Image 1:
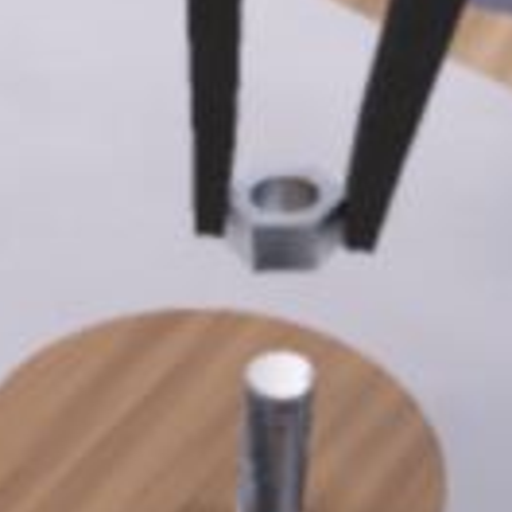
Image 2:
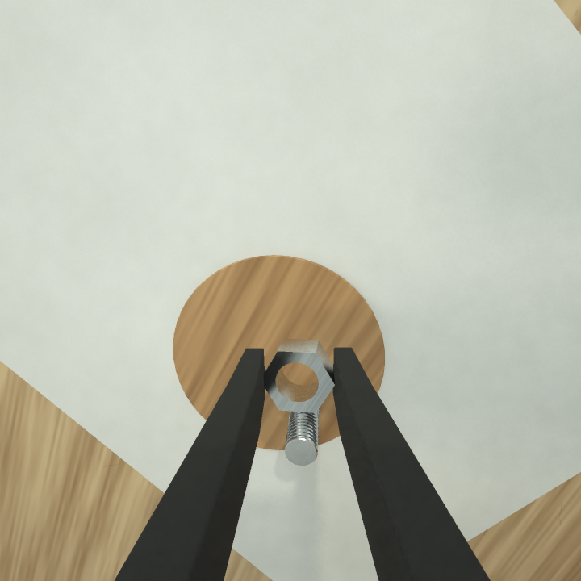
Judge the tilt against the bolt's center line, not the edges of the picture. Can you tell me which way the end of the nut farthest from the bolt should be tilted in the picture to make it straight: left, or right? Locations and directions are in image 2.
Right

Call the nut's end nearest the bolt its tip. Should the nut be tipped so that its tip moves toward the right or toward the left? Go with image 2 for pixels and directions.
Its tip should move toward the left.

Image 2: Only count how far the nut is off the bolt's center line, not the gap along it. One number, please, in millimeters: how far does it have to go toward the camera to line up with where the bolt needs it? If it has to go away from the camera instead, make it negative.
-34.2 mm

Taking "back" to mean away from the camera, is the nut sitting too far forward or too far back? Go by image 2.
too far forward

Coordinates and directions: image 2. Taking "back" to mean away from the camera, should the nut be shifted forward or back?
back
